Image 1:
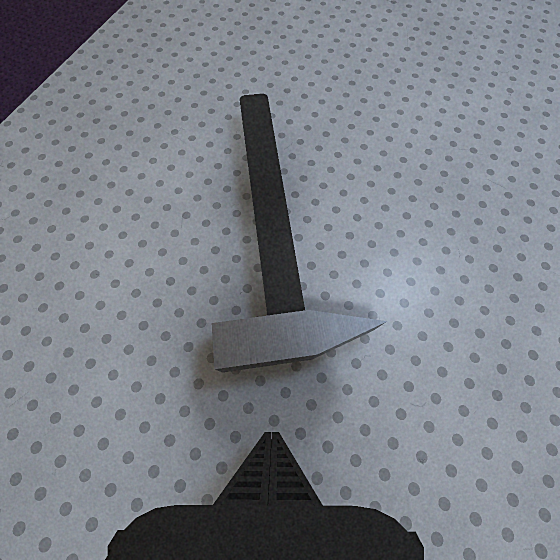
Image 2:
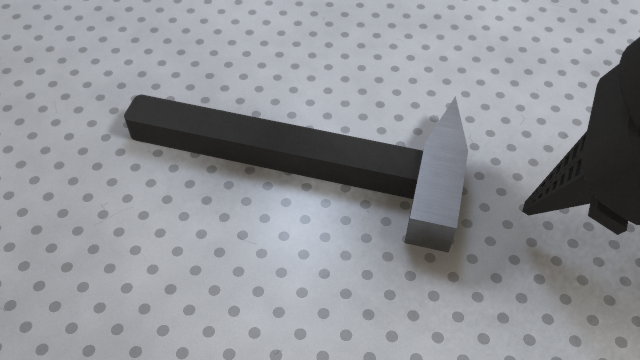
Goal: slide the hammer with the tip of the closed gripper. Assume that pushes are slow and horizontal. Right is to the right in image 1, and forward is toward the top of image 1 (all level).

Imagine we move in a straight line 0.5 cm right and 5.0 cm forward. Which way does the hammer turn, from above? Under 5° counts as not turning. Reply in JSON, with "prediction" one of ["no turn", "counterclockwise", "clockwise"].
{"prediction": "no turn"}

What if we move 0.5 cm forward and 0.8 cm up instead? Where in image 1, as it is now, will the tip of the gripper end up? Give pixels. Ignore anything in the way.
(271, 425)

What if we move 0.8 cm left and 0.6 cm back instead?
(254, 449)

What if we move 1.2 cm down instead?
(272, 432)

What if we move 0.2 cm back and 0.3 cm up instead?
(271, 440)
